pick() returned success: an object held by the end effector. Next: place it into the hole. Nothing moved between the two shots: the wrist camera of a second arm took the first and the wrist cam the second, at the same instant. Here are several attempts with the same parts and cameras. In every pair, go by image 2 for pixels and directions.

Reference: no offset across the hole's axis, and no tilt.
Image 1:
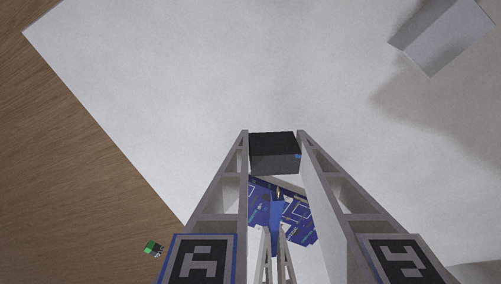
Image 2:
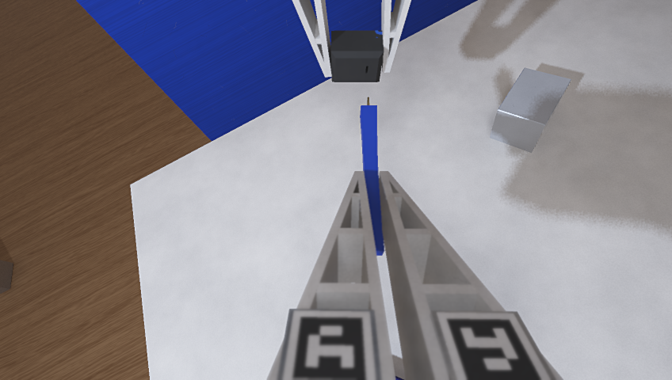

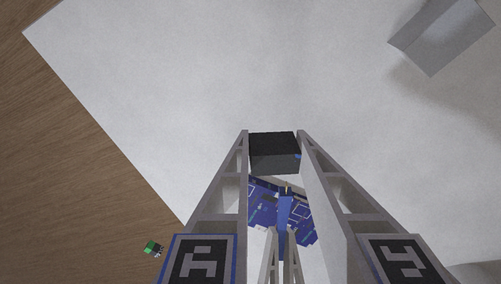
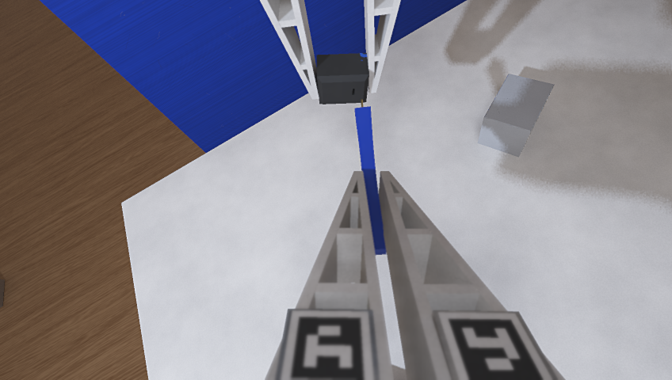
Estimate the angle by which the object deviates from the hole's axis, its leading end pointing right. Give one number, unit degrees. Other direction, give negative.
0
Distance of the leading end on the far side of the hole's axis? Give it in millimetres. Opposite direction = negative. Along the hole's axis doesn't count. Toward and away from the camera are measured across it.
-4
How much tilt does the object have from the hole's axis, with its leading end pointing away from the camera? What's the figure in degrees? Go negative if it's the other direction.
3

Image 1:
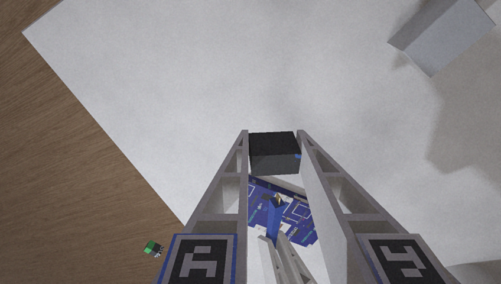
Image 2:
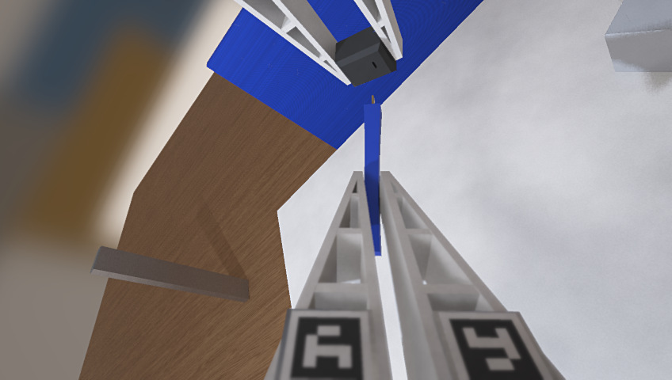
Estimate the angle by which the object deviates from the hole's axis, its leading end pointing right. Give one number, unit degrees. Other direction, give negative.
1
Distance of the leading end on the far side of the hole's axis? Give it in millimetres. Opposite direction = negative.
-2
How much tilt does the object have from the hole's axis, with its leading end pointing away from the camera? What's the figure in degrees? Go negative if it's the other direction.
-2

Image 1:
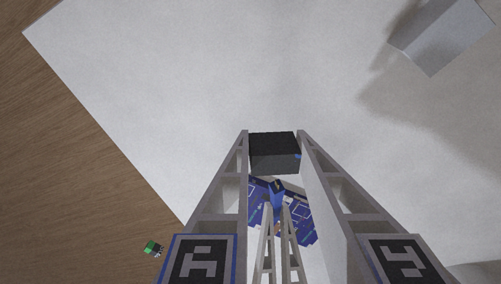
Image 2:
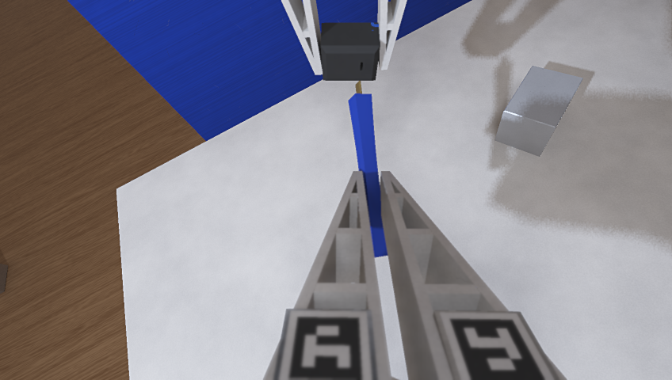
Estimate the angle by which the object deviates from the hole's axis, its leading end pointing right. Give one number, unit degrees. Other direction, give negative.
-5
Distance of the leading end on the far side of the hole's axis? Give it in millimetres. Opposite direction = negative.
-2
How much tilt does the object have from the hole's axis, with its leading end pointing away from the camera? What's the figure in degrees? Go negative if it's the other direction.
-21

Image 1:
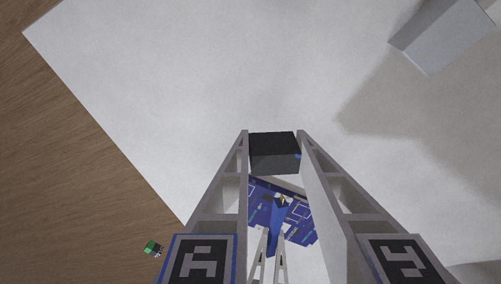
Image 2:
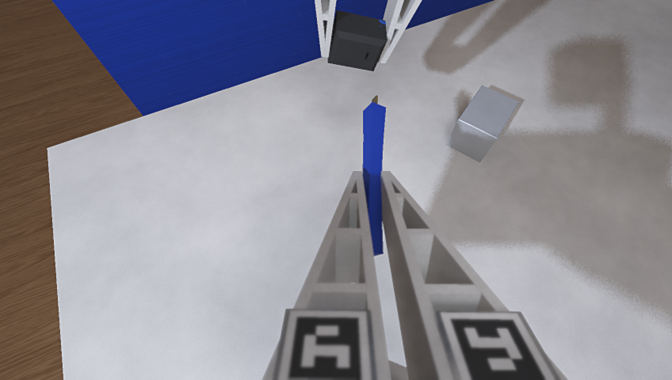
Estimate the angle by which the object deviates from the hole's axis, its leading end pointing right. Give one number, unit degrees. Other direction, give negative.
4
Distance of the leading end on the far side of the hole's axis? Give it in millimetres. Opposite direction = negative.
1
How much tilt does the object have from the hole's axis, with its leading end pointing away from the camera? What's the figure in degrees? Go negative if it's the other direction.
-2

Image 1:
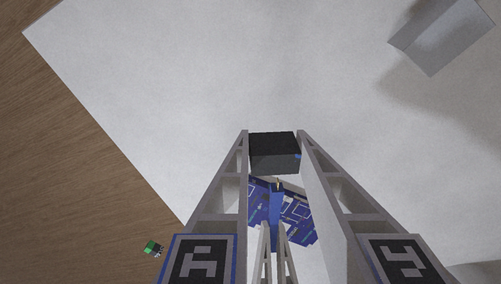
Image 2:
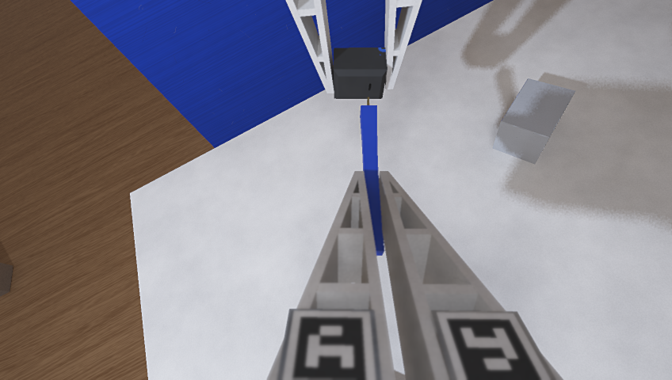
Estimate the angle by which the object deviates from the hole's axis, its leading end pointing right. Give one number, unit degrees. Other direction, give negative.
0
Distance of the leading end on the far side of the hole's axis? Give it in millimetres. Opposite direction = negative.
-2
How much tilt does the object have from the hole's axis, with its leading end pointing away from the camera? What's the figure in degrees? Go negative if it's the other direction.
0
